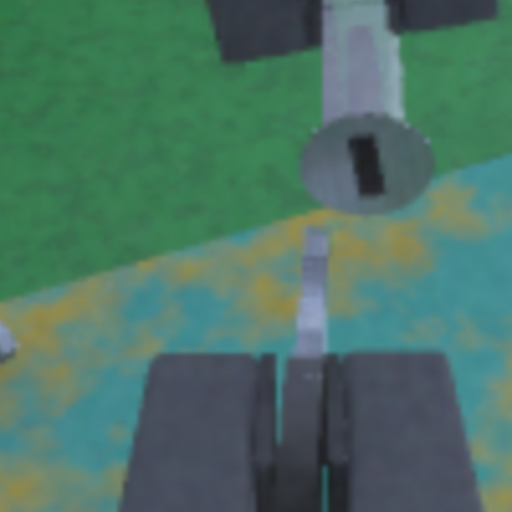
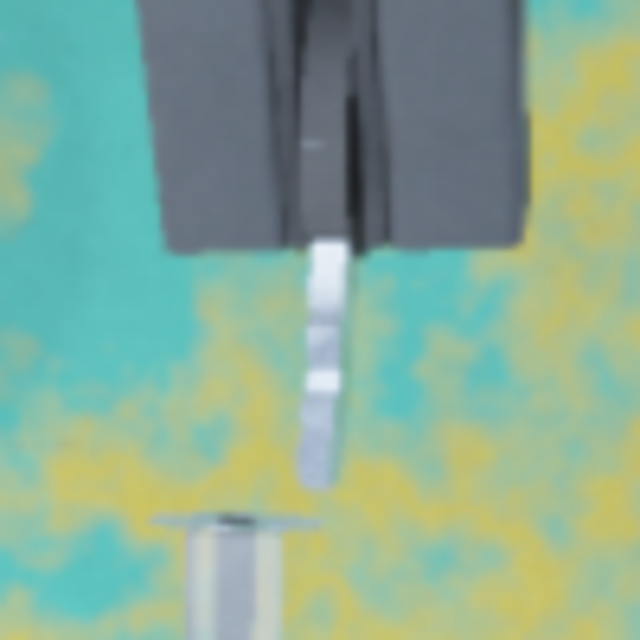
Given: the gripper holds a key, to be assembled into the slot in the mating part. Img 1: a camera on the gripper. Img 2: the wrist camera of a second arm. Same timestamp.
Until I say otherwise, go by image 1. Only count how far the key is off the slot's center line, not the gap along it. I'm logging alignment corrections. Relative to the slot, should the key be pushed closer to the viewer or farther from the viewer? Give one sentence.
It should be pushed closer to the viewer.
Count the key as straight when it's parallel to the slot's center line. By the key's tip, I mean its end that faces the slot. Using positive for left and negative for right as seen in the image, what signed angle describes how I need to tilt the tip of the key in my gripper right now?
3°
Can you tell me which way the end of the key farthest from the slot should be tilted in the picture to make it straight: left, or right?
Right
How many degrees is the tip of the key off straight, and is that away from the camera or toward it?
7°, toward the camera
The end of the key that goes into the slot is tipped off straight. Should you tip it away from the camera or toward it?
away
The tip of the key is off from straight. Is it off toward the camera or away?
toward
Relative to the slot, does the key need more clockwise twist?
No.
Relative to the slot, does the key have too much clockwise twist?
Yes.
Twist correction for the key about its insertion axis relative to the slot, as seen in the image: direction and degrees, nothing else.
counterclockwise 10°
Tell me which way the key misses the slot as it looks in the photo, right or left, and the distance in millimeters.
Left, 5 millimeters
